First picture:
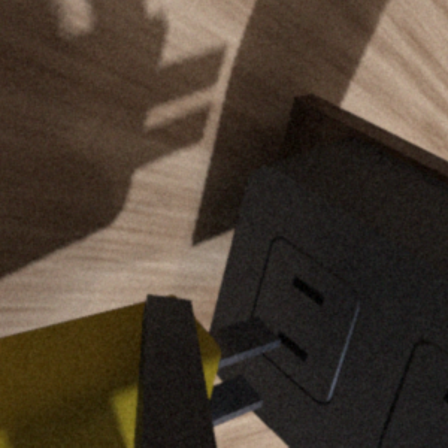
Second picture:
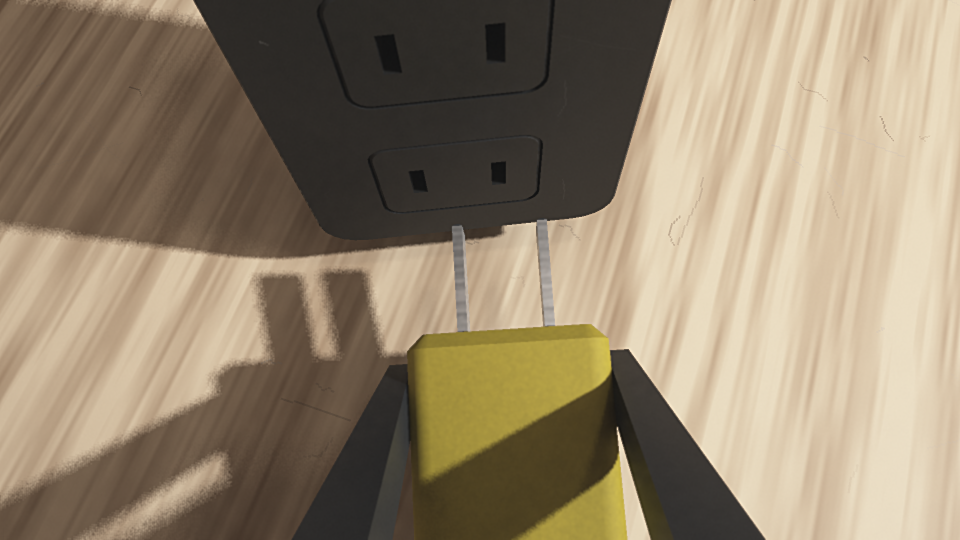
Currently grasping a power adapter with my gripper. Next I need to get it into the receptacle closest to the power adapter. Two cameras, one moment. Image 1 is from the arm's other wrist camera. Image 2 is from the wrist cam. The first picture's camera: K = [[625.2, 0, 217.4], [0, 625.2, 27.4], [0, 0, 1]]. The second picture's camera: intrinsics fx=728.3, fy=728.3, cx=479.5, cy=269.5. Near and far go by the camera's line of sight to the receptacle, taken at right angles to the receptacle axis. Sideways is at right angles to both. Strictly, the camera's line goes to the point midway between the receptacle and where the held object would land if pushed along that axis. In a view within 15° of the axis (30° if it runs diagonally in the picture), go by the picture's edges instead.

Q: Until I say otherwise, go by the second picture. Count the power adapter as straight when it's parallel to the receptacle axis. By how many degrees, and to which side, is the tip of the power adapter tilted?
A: 3° to the right

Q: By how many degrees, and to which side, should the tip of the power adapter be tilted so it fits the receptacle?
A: 3° to the left

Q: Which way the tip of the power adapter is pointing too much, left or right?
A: It points too much to the right.

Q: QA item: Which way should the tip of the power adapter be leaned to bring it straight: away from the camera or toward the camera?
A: The tip should be leaned 10° away from the camera.

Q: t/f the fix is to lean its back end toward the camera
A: true

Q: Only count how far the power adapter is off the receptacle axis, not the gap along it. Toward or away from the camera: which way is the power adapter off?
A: Away from the camera

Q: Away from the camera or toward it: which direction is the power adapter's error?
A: Away from the camera.

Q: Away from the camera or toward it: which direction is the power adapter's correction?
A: Toward the camera.

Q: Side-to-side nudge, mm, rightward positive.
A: -5.5 mm

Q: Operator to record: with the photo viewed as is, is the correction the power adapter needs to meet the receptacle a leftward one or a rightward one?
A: Leftward
